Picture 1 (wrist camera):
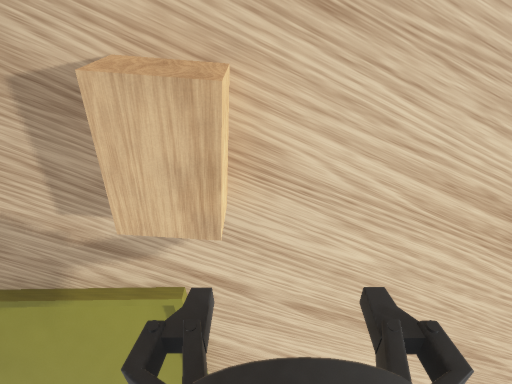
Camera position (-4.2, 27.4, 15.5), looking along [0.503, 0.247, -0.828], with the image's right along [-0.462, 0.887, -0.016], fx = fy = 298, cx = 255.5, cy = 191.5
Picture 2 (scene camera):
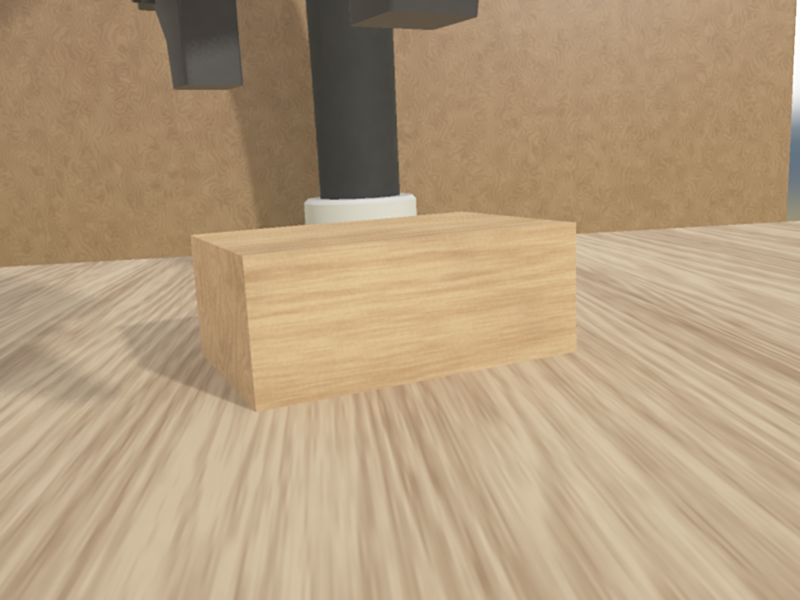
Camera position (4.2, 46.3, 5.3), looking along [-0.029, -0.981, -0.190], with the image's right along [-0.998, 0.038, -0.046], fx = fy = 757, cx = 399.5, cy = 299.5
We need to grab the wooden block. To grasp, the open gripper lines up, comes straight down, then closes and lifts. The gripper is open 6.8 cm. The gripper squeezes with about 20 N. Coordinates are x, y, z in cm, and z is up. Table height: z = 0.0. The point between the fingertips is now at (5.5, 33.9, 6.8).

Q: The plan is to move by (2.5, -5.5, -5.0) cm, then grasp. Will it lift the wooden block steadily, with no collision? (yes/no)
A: yes

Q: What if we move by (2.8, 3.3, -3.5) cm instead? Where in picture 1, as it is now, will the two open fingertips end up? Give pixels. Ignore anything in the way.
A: (251, 290) and (359, 289)

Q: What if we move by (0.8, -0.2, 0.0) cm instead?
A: (202, 303) and (346, 303)

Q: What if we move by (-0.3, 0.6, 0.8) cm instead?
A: (226, 311) and (381, 311)

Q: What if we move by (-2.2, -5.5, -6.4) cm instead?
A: (154, 146) and (275, 144)

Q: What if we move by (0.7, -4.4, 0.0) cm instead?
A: (114, 273) and (269, 273)

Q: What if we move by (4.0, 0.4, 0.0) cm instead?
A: (191, 339) and (319, 339)

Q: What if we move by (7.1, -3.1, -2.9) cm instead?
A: (131, 304) and (237, 304)
